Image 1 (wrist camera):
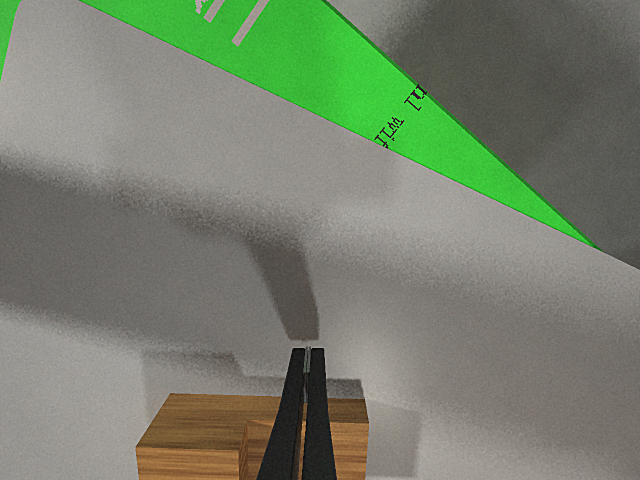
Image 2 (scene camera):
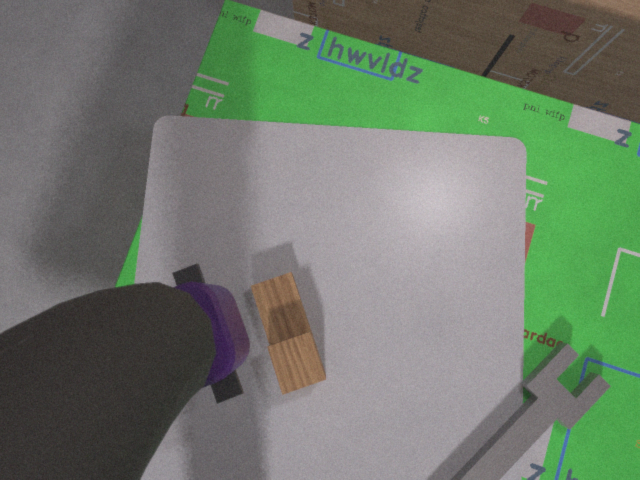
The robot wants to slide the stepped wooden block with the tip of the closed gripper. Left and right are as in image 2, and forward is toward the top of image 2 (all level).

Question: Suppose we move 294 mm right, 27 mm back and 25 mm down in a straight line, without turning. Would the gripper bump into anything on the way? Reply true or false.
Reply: true
